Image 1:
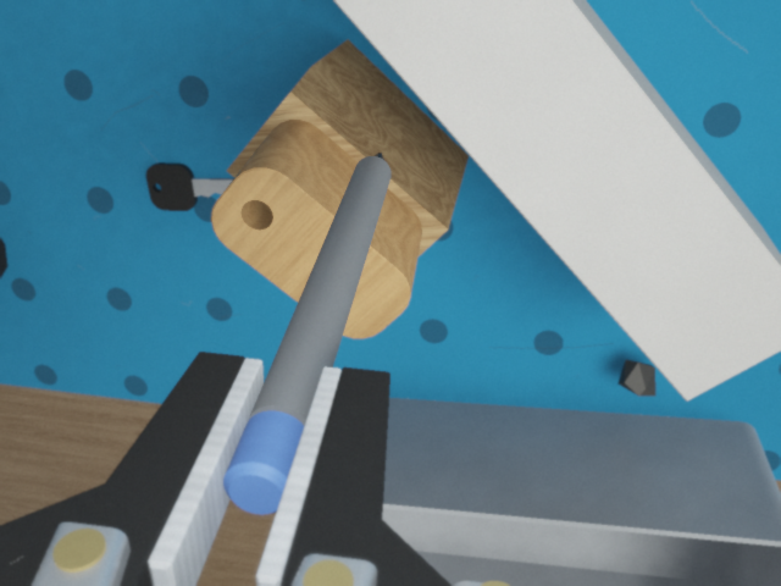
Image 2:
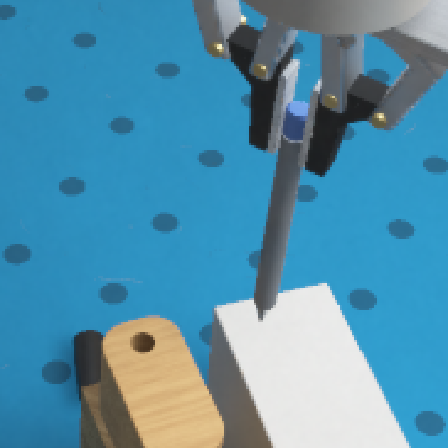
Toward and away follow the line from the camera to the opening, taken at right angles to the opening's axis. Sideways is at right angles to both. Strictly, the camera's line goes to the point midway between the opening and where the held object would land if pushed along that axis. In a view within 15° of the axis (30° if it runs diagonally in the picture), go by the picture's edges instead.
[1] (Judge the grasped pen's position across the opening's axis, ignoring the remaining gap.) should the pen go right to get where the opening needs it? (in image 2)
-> no
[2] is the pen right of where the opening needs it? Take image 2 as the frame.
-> yes
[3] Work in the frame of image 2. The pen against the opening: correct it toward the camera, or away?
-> toward the camera
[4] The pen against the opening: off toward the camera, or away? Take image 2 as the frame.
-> away
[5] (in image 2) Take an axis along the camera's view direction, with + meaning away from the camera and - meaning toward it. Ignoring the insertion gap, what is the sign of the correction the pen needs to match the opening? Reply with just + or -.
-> -
